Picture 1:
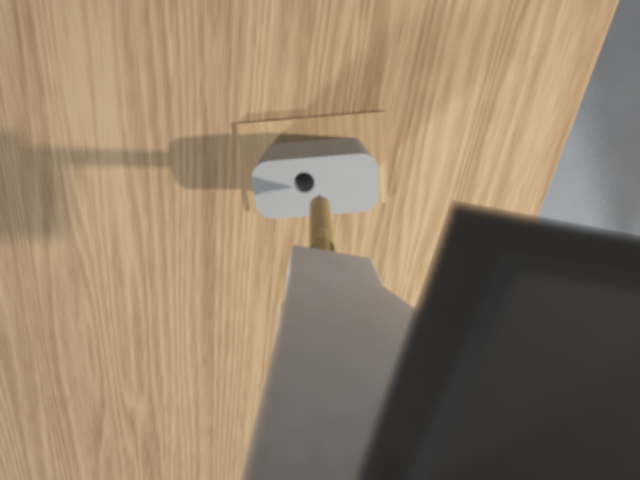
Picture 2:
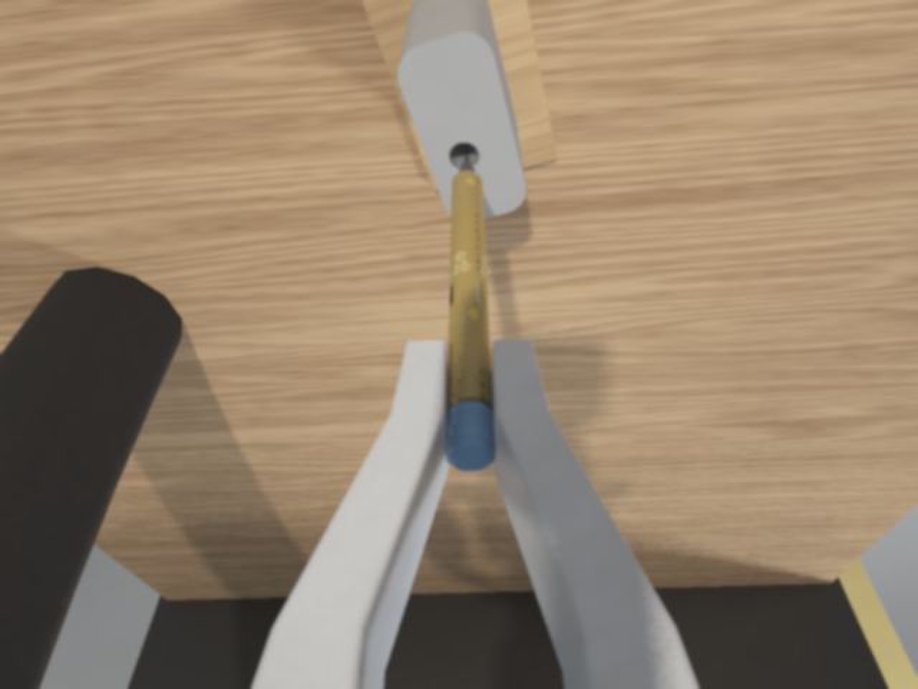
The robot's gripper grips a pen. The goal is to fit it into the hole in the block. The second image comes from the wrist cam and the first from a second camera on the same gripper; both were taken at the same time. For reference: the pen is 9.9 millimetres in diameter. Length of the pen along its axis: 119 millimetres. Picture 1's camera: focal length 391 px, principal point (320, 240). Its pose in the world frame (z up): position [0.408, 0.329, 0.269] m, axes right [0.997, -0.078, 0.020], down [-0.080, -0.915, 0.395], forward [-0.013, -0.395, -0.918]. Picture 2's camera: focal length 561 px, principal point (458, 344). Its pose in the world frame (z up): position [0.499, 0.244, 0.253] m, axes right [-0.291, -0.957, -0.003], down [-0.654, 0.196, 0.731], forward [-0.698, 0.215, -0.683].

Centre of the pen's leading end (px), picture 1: (319, 195)
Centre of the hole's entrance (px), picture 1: (303, 182)
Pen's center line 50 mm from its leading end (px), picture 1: (321, 231)
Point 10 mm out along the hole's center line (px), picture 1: (303, 187)
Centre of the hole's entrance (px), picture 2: (463, 157)
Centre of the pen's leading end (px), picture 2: (466, 156)
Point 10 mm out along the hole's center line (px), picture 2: (463, 171)
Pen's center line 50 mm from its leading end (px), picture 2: (468, 245)
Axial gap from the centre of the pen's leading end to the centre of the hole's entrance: 15 mm
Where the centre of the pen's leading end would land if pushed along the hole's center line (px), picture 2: (466, 135)
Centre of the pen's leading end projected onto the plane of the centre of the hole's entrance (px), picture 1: (318, 187)
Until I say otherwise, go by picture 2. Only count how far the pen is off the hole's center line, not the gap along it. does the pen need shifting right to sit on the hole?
no
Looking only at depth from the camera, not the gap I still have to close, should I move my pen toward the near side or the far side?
Toward the far side.
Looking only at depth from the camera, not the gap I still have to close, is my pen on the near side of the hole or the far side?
It's on the near side.
